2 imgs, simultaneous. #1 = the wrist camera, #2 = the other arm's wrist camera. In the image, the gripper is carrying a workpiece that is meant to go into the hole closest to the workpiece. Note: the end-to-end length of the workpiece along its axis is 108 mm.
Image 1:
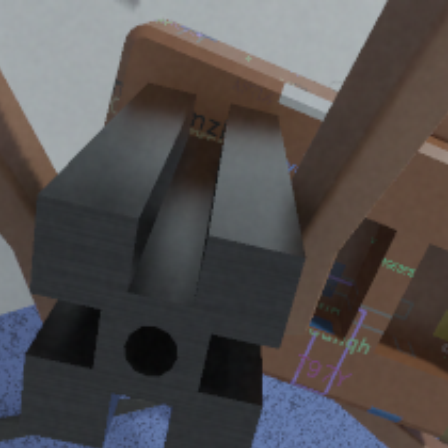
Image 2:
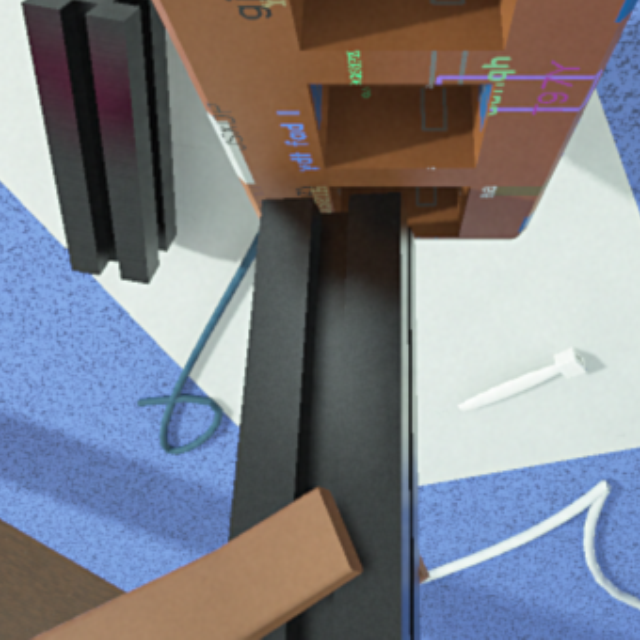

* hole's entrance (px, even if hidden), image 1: x=166, y=209
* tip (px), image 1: x=200, y=168
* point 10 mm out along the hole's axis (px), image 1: x=161, y=219
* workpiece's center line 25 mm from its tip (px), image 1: x=193, y=193
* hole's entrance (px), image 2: x=399, y=214
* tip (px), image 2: x=344, y=223
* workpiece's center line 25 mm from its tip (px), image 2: x=340, y=330
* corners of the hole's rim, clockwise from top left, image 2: x=328, y=186, x=471, y=186, x=458, y=237, x=339, y=237
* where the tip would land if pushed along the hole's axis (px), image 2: x=345, y=206
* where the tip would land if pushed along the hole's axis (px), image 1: x=201, y=165
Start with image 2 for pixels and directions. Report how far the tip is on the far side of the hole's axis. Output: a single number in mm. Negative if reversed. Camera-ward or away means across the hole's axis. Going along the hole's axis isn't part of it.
-4.4
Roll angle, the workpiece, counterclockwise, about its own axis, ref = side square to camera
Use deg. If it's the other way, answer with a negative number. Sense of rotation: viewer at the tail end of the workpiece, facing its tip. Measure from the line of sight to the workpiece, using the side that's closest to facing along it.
12
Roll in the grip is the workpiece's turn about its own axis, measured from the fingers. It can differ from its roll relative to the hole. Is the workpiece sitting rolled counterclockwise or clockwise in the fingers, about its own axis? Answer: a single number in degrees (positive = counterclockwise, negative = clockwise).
-11
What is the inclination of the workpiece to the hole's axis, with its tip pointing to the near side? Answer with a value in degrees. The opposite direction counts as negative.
-1
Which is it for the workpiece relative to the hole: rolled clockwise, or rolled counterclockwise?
counterclockwise
